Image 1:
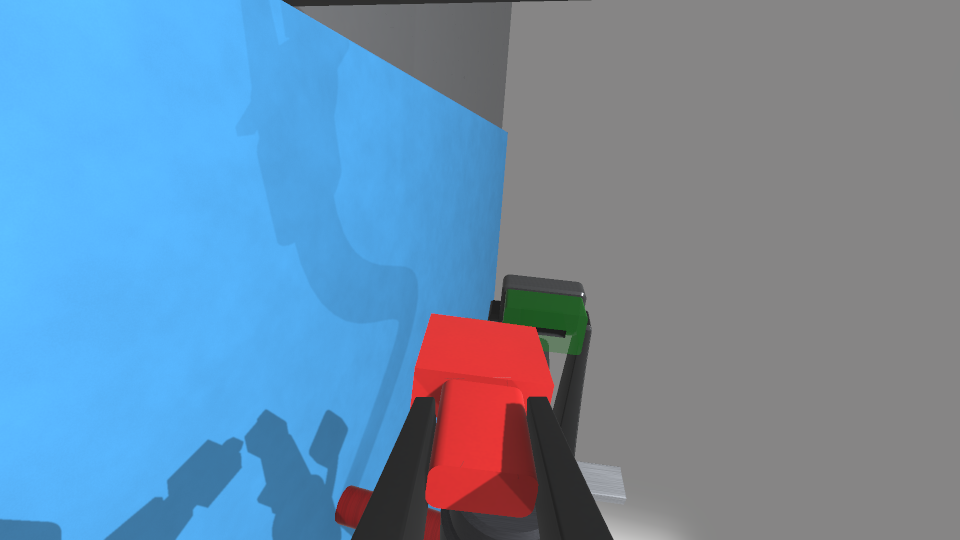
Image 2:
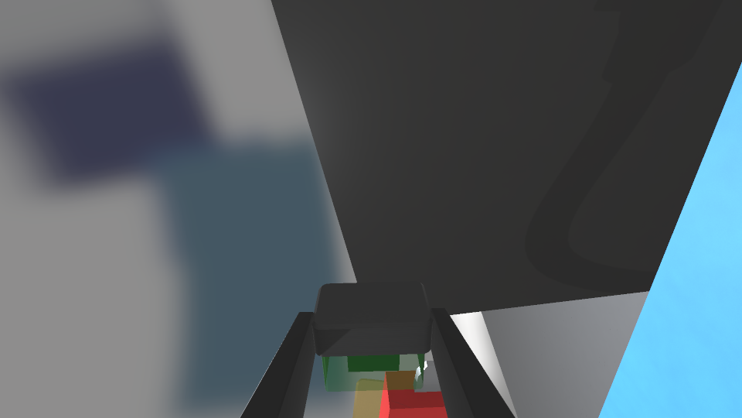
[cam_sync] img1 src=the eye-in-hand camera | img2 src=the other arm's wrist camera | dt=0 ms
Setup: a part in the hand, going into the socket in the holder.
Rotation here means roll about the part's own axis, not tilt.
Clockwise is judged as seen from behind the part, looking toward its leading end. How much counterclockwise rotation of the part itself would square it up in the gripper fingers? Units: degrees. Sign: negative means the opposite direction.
9
